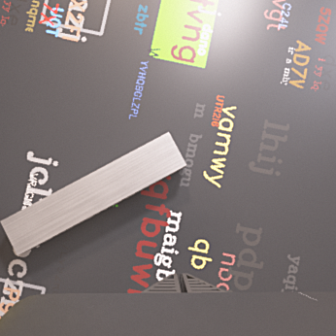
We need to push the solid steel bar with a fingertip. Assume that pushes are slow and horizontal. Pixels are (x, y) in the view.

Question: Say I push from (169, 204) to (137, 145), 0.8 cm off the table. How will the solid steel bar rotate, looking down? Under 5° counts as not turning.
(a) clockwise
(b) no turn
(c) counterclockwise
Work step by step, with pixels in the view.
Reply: In the view, it goes mostly up.
The center of mass is at (97, 192).
The push's line passes right of the center of mass.
Pushing up, right of the center of mass, turns it counterclockwise.
Answer: c
